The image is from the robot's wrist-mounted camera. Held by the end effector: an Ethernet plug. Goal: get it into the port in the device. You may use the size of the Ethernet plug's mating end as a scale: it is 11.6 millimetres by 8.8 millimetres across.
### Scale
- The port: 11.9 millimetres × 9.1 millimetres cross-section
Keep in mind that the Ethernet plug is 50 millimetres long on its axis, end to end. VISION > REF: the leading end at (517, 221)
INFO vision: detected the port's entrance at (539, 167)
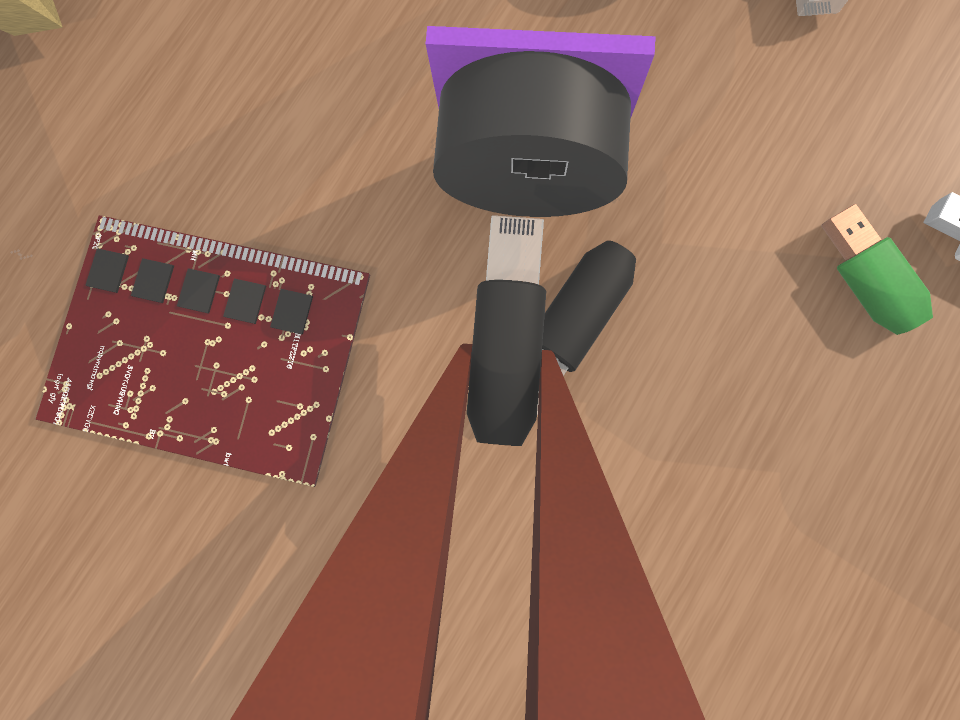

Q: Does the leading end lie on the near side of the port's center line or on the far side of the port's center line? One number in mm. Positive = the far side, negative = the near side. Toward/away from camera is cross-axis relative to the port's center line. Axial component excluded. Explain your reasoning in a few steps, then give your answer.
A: Leading end at (517, 221), port at (539, 167)
Gap along the axis ≈ 12.7 mm
Pushed straight in, it lands at (521, 167)
Its miss has a component of 1.7 px to the far side
Scale that way ≈ 1.93 px/mm
Offset = 1.7 / 1.93 = 0.9 mm
Answer: 0.9

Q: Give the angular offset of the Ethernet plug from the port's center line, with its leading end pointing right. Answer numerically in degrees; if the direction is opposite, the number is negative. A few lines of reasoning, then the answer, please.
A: Leading end at (517, 221)
50 mm back along its center line: (499, 443)
If it were straight, that would be at (500, 444)
The difference has a component of 1.5 px left
At about 4.61 px/mm, that's 1.5 / 4.61 = 0.3 mm
Its tail end leans asin(0.3 / 50) = 0° that way
Answer: 0
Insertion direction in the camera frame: [0.08, -0.99, 0.13]
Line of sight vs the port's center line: 65 degrees
